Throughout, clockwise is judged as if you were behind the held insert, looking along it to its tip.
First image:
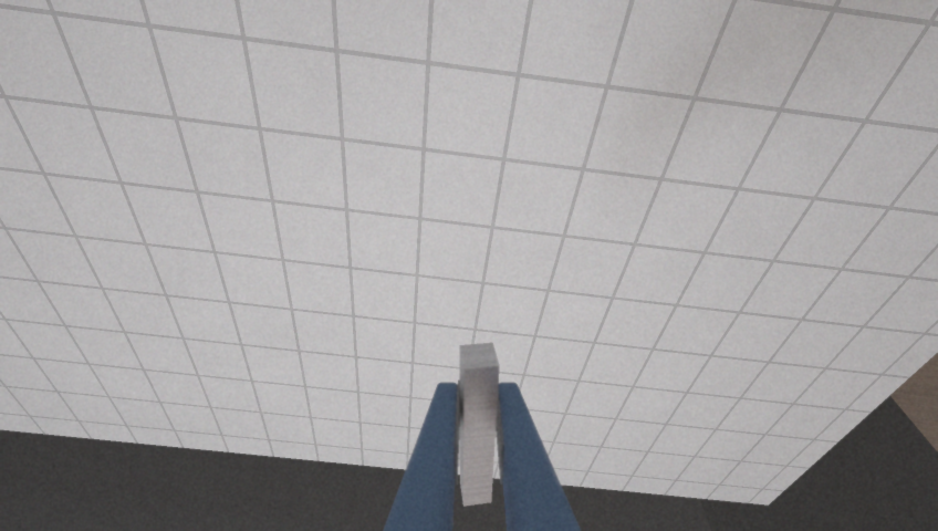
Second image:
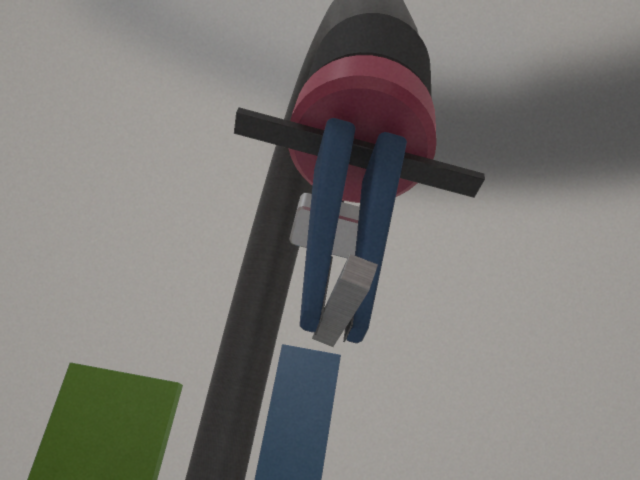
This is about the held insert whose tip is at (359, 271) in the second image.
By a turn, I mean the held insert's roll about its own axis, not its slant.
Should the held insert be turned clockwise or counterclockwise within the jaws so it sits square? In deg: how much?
8° clockwise

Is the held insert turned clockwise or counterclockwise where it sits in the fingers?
counterclockwise
